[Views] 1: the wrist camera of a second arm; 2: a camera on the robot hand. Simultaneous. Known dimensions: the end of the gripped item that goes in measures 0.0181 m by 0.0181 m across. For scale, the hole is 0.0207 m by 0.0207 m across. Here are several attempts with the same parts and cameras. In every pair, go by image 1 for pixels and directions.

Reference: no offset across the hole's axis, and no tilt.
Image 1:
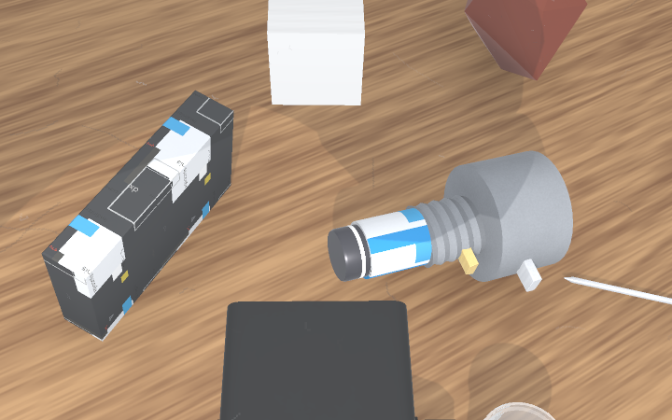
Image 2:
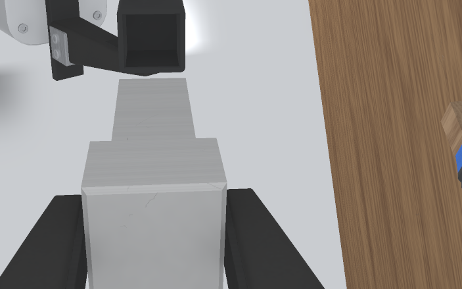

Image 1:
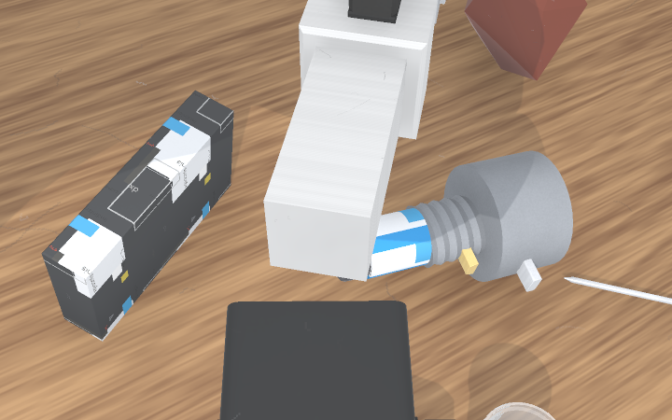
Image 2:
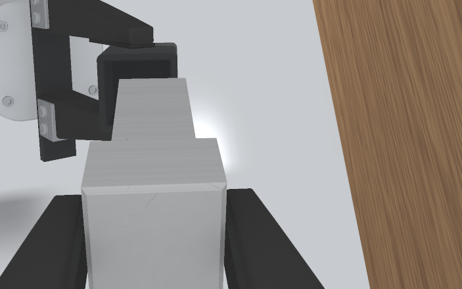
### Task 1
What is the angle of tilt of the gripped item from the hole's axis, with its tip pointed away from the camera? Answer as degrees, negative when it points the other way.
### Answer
-2
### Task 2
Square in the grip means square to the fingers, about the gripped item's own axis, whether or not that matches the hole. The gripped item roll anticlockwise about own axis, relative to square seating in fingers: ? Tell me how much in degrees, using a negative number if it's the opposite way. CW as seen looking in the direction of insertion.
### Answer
0
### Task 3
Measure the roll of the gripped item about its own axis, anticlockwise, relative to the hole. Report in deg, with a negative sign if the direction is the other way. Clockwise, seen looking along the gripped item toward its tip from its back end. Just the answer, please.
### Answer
-1

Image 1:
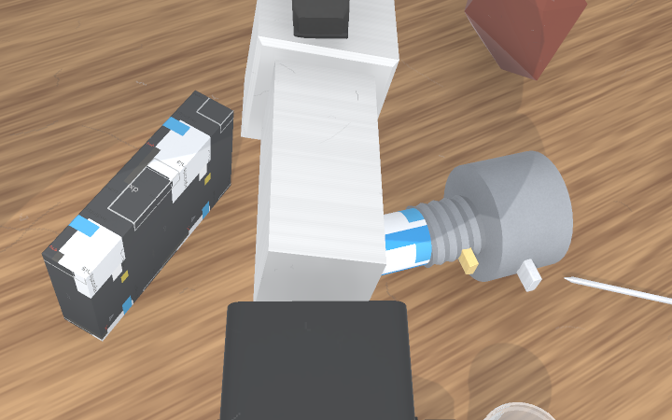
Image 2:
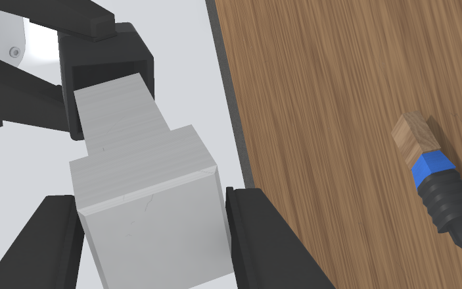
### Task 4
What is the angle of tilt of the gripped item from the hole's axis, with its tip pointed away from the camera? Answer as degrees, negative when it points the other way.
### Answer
0
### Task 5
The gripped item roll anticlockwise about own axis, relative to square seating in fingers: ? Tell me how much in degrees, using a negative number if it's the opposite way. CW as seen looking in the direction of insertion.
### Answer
11
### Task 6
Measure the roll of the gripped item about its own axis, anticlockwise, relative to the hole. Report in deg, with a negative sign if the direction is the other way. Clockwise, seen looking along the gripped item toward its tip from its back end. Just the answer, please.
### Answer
11

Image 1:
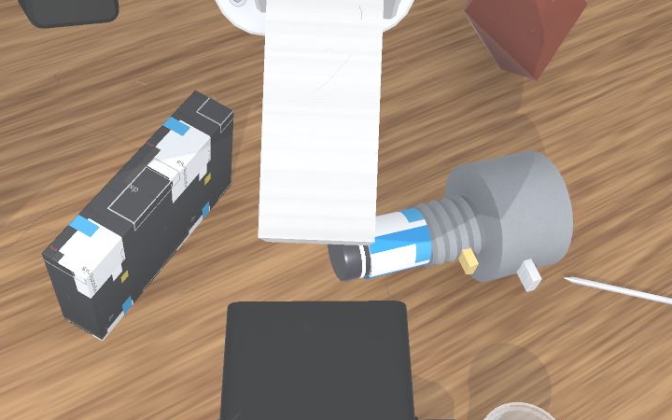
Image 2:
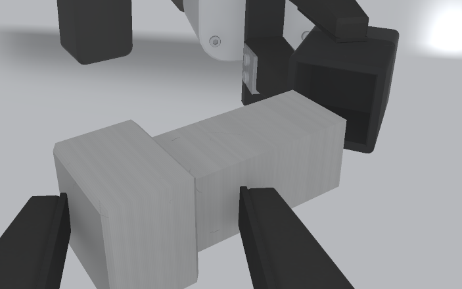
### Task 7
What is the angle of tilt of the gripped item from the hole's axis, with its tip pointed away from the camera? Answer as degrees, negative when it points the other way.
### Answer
34
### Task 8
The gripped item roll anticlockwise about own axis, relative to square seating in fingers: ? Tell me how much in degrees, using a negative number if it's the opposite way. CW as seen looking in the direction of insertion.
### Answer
5
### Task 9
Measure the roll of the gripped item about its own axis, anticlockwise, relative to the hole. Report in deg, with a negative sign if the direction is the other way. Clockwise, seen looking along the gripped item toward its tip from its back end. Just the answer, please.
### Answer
0
